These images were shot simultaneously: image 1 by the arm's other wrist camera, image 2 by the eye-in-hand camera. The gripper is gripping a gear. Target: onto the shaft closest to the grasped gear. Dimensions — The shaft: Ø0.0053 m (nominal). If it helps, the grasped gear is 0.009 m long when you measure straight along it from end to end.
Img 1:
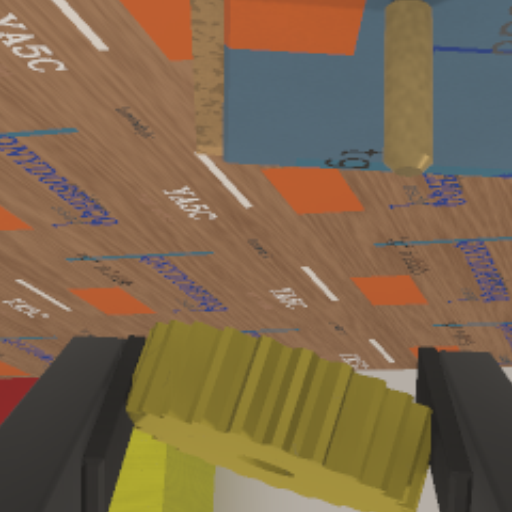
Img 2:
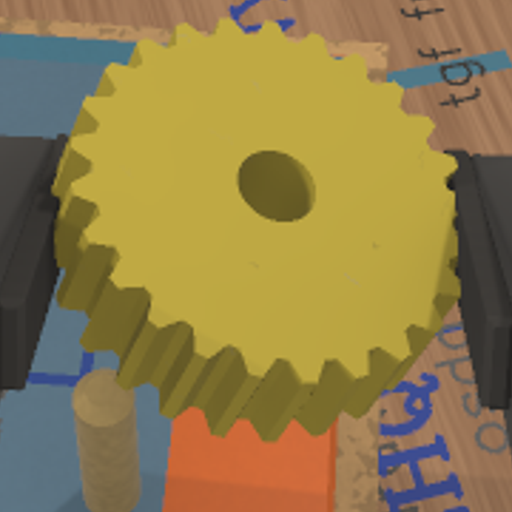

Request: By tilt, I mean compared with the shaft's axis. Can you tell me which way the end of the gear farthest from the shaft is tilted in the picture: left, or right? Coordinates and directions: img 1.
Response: Left
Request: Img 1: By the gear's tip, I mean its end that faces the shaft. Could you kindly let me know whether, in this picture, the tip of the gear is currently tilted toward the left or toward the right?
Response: The tip is tilted toward the right.
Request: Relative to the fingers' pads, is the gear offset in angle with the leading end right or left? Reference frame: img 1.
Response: Right
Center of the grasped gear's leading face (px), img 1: [294, 378]
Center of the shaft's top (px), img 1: [408, 171]
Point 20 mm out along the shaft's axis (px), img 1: [408, 359]
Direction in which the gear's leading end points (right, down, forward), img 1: [0.31, -0.88, 0.36]
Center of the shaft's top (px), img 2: [103, 390]
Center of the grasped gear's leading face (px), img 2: [240, 250]
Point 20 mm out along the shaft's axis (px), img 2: [91, 262]
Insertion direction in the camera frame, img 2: [-0.03, 0.70, 0.71]
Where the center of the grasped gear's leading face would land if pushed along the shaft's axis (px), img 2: [237, 394]
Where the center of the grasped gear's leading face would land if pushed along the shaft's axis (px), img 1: [301, 167]
